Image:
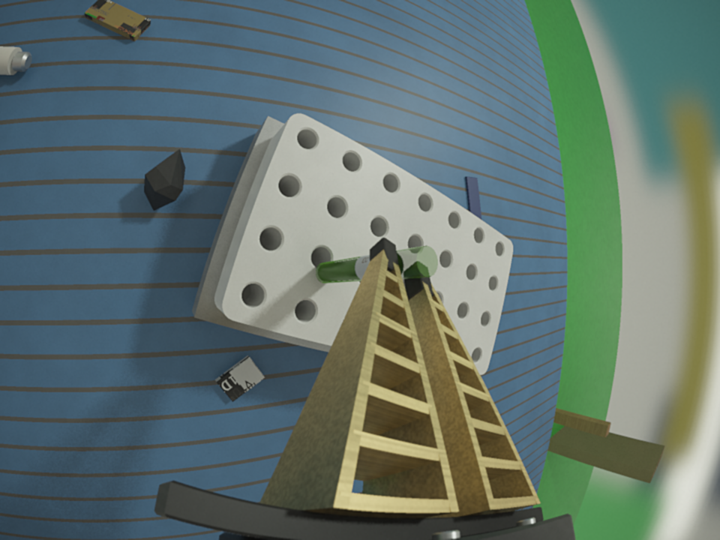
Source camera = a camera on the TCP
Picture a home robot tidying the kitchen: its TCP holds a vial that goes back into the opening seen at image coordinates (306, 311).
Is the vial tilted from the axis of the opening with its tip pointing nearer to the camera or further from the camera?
Nearer
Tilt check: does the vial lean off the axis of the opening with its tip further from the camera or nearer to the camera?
Nearer
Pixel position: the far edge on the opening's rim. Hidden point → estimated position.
(316, 312)
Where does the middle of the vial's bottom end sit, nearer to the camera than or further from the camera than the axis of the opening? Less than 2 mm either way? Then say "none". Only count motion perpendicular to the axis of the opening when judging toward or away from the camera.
Further
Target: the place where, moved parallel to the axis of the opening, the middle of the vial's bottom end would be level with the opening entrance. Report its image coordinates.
(323, 272)
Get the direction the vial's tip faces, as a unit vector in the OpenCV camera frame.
[-0.58, 0.06, 0.81]
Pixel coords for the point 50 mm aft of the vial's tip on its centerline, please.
(380, 266)
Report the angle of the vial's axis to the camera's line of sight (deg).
29.6 degrees
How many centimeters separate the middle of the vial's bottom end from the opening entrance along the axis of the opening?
0.1 cm
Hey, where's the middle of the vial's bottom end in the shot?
(324, 272)
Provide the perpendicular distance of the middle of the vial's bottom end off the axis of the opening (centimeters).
2.4 cm
